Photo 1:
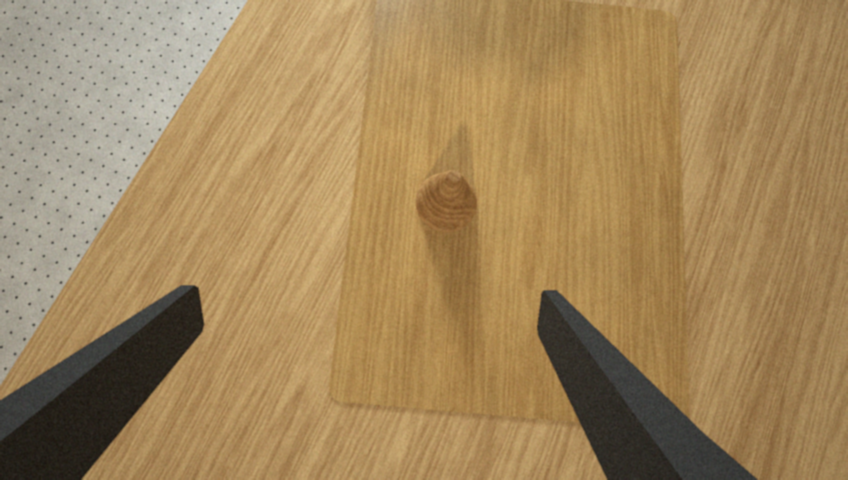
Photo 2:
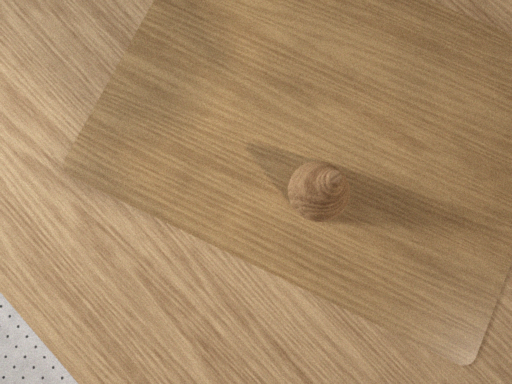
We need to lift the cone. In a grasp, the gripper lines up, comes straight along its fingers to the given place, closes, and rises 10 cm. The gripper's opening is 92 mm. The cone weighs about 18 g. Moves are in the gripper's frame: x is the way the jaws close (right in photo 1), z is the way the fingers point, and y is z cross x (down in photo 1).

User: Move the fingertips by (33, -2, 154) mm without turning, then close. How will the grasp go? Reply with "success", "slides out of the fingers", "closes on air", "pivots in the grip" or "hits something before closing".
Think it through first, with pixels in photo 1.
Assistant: Open fingertips: (374, 185) and (523, 189)
Their height above the table: 31 mm
Way in: clear.
The fingers overlap it by 21 mm from their tips.
Width at the pads: 21 mm
Once gripped, the pads press on it about 20° from head-on.
Weight: about 18 g
Center of mass: (448, 195)
The pads can hold that.
Answer: success
